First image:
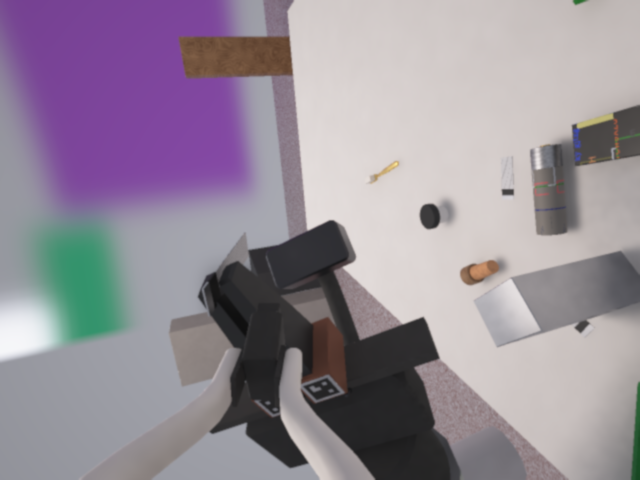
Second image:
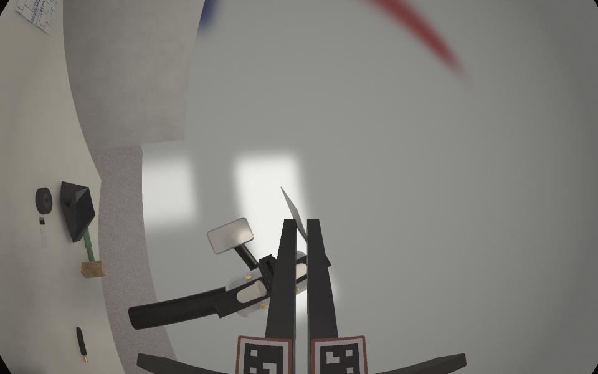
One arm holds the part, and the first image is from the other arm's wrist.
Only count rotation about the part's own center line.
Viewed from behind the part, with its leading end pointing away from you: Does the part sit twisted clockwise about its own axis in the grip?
no
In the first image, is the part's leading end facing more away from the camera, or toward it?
toward
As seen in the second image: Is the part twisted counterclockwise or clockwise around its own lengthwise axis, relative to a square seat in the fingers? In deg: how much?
counterclockwise, 30 degrees
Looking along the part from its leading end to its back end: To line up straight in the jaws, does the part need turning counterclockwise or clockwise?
counterclockwise
